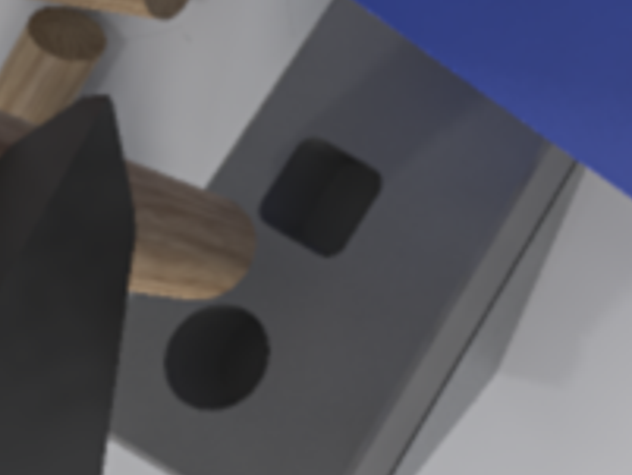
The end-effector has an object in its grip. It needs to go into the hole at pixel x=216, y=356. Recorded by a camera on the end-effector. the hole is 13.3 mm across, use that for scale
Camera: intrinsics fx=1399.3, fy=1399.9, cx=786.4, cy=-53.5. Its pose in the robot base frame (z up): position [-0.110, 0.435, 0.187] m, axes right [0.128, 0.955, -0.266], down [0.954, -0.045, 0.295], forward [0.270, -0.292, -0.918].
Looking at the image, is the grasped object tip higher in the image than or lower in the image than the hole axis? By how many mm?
13 mm higher

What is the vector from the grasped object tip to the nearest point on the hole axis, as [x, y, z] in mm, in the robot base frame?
[10.4, 0.2, 7.4]

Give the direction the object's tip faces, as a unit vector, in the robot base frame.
[0.52, -0.38, -0.77]

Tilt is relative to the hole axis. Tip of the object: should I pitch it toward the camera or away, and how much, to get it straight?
Toward, 3°

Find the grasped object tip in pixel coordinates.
[202, 246]

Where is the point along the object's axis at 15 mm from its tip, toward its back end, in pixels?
[162, 236]

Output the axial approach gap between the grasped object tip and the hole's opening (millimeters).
11

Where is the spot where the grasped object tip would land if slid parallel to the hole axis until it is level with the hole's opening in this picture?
[232, 255]

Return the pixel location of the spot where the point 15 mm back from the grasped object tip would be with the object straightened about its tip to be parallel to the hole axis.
[157, 232]

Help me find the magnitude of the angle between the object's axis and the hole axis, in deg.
3
